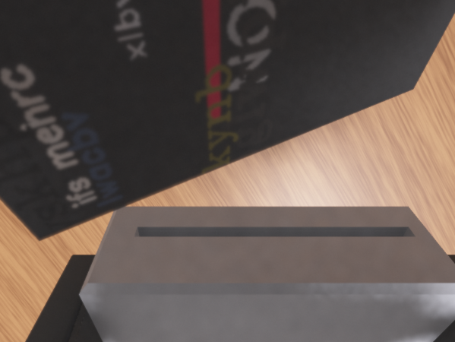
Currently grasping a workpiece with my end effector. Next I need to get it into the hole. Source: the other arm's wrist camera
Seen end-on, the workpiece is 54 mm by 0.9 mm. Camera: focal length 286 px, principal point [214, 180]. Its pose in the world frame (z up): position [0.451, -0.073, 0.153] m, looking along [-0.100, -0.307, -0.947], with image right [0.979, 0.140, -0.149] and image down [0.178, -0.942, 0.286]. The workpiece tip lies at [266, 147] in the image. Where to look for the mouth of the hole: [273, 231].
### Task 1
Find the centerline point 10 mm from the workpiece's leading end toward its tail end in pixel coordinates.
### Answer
[277, 72]
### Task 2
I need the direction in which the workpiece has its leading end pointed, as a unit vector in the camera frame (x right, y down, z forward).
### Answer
[0.02, 0.67, 0.74]
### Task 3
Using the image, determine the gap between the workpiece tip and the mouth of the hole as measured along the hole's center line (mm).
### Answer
24.6 mm
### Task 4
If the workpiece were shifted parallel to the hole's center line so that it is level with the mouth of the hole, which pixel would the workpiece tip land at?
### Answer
[251, 267]
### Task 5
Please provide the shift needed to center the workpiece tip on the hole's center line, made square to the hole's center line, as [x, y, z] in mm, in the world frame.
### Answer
[3.6, 3.5, -8.8]
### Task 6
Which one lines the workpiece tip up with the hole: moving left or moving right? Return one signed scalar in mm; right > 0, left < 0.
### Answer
3.0
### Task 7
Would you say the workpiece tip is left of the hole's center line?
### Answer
yes
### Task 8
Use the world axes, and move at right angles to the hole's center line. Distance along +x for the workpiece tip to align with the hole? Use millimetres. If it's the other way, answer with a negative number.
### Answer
3.6
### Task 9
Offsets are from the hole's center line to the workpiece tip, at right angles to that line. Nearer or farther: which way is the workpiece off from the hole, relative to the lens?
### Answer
Nearer
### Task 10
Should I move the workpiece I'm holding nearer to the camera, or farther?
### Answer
I should move it farther.
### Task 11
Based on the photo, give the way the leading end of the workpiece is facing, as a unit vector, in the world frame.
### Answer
[0.07, -0.85, -0.52]
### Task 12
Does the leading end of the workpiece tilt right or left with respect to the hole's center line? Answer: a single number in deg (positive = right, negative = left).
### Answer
-1
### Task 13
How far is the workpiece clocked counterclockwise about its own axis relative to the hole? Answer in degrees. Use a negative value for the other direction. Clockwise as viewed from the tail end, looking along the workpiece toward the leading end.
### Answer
28
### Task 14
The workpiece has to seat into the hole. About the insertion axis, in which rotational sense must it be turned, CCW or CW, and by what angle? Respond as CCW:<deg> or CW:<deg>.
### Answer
CW:28
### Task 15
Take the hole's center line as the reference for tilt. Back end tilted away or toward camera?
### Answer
toward
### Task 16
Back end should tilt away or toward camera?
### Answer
away
